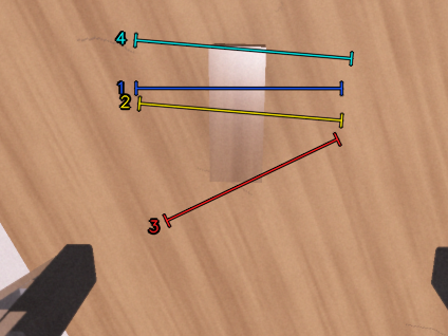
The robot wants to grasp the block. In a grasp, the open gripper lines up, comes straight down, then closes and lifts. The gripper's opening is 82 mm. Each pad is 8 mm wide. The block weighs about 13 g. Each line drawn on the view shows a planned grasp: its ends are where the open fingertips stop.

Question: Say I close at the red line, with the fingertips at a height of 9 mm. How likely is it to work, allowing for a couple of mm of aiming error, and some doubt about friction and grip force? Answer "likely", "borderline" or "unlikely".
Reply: unlikely
